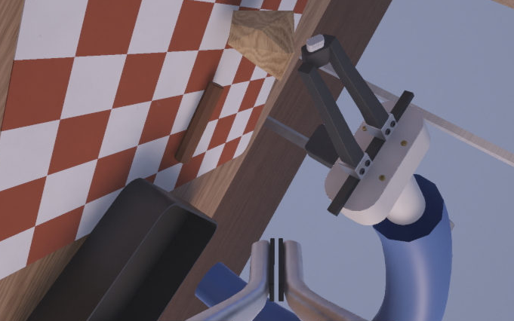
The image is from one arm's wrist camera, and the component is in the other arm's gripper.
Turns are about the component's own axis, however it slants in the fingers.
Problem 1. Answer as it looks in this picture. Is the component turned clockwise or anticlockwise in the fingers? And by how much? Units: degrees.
30.0 degrees clockwise

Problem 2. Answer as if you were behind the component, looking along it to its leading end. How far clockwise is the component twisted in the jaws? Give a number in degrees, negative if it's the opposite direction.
-30.0

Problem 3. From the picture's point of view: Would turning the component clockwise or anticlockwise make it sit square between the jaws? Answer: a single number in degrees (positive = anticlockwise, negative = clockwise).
30.0
